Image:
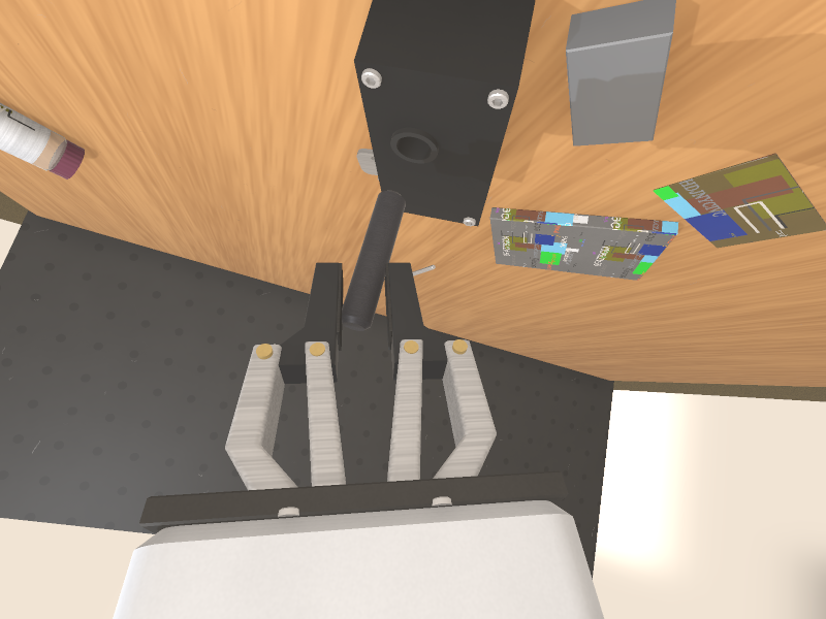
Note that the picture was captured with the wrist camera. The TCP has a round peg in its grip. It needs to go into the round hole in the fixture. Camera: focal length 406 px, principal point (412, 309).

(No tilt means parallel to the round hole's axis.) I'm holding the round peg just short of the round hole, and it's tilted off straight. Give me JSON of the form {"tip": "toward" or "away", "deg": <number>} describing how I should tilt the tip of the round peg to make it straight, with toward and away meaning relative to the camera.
{"tip": "toward", "deg": 8}
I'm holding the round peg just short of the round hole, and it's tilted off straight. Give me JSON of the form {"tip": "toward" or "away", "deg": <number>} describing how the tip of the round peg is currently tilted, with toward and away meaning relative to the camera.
{"tip": "away", "deg": 8}
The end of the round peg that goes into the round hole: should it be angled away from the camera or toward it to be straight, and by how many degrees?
Toward the camera, 8°
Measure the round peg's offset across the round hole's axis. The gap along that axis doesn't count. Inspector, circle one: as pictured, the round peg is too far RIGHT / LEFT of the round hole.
Left
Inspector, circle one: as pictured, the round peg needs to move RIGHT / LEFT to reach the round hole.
Right
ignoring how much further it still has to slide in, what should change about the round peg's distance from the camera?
make it farther
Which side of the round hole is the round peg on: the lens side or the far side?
the lens side
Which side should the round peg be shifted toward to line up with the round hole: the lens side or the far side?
the far side
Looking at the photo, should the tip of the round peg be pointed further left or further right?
It should be pointed further left.
